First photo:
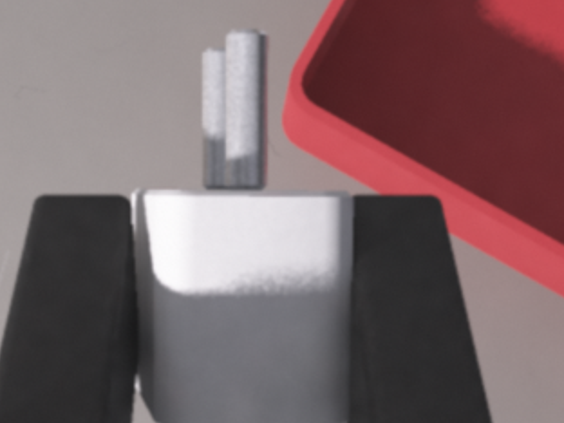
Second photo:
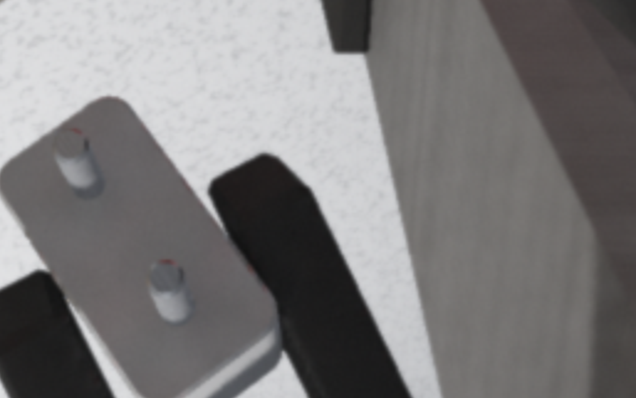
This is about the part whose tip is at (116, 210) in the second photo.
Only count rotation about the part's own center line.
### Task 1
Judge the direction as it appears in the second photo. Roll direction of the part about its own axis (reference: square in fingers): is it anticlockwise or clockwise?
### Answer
Anticlockwise
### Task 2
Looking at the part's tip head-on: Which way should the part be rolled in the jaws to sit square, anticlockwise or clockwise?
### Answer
Clockwise
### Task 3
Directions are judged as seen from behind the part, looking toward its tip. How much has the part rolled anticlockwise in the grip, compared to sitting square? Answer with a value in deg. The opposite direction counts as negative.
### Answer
-9
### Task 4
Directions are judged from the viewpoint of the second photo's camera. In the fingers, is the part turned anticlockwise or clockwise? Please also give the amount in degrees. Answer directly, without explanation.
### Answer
Anticlockwise, 9°
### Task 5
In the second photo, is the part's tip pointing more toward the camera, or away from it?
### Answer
Toward
